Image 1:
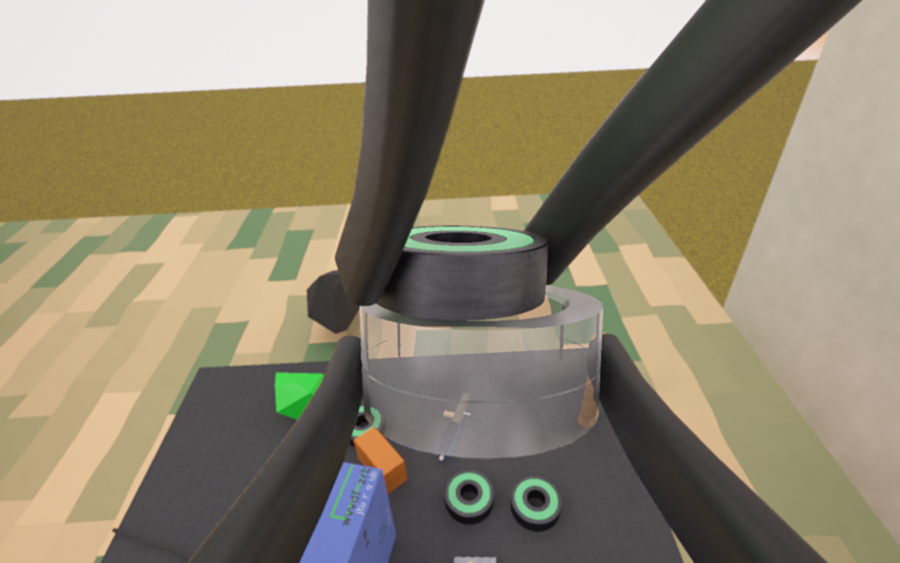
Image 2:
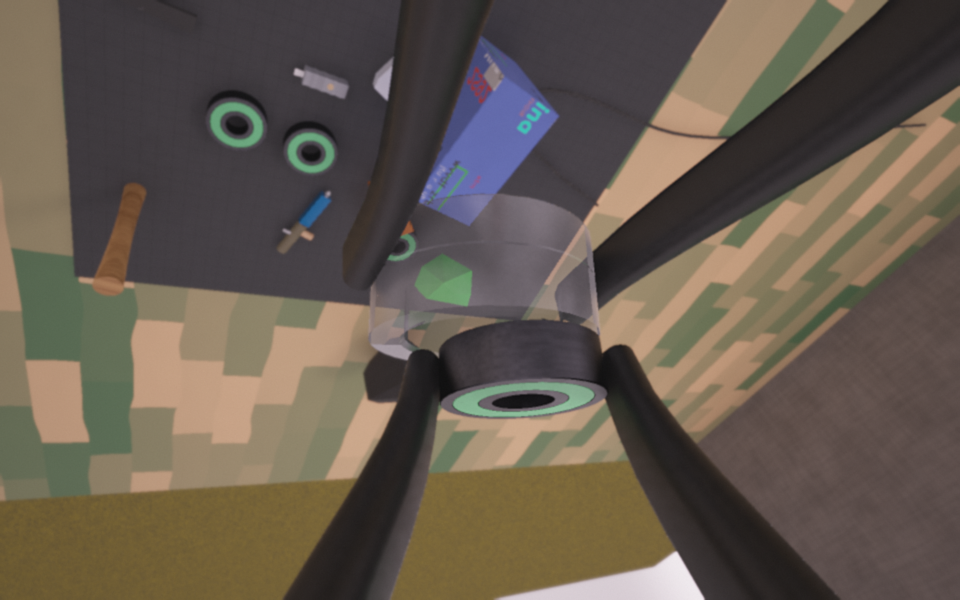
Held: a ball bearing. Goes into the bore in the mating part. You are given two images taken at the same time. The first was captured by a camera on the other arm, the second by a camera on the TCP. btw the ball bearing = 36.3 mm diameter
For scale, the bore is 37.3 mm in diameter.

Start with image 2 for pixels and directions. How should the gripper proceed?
Tilt the ball bearing's rear end 5° to the far side, pivoting on its leading end. Shift the ball bearing 7.9 mm left and 3.0 mm to the far side. Then slide it straight in.
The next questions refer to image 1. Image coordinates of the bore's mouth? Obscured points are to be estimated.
(479, 299)
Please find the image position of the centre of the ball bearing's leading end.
(457, 292)
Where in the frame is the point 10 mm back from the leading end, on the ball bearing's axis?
(458, 245)
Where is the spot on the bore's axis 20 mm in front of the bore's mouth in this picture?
(480, 210)
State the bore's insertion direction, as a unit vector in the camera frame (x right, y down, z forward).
[0.00, 0.99, 0.15]
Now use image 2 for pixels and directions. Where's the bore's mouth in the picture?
(484, 341)
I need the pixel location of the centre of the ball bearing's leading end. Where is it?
(519, 350)
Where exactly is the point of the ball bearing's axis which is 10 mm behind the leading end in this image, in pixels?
(522, 393)
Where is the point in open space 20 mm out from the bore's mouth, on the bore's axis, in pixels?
(486, 429)
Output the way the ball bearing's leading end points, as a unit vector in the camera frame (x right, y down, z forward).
[-0.05, -0.91, 0.42]
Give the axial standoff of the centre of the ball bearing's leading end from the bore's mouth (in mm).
3.0
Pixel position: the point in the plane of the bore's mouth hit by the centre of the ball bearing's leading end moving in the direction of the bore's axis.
(518, 337)
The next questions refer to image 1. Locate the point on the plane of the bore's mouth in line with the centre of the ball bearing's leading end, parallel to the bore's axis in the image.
(457, 306)
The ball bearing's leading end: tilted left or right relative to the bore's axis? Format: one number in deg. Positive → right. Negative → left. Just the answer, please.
-1
